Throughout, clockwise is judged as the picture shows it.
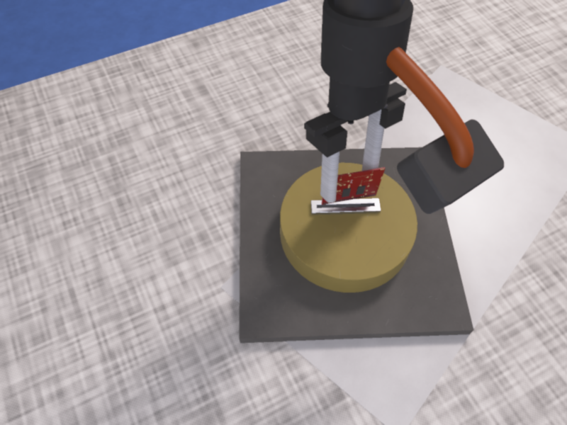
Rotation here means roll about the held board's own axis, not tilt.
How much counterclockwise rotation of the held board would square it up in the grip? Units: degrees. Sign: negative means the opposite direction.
22.4
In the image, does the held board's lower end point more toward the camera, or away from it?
Away
